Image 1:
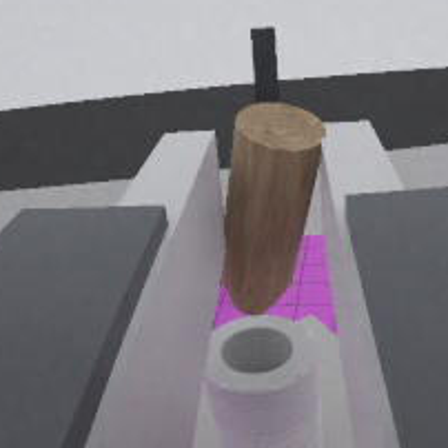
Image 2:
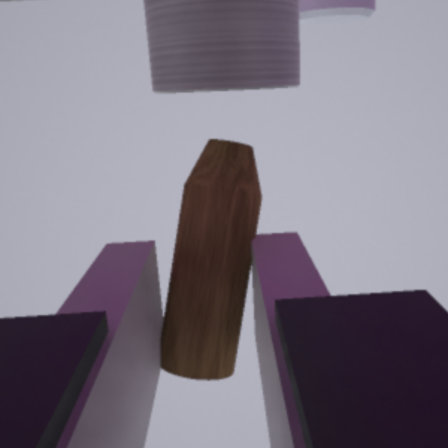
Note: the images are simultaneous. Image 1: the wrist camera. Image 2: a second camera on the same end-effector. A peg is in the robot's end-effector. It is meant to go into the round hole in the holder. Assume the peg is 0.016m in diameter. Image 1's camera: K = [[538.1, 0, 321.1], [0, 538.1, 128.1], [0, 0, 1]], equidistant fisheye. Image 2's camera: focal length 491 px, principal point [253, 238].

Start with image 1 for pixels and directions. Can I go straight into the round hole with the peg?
No. Swing the peg's tail end 11° left and 15° farther from the camera, pivoting on its tip. Move the peg 0.005 m closer to the camera. Then push it straight in.
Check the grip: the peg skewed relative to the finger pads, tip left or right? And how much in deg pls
12° left
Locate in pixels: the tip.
[251, 300]
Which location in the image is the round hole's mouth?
[256, 349]
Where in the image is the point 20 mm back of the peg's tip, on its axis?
[262, 235]
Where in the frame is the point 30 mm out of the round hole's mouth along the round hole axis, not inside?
[241, 235]
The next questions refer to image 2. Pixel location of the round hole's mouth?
[227, 90]
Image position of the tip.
[230, 143]
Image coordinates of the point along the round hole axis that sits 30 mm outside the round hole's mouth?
[235, 244]
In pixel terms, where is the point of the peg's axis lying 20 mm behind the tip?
[215, 241]
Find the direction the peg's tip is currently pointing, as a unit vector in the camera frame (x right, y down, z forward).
[0.16, -0.99, -0.06]
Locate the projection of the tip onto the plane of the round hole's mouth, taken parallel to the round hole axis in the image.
[227, 90]
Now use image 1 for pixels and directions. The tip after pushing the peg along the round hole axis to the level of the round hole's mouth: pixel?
[256, 335]
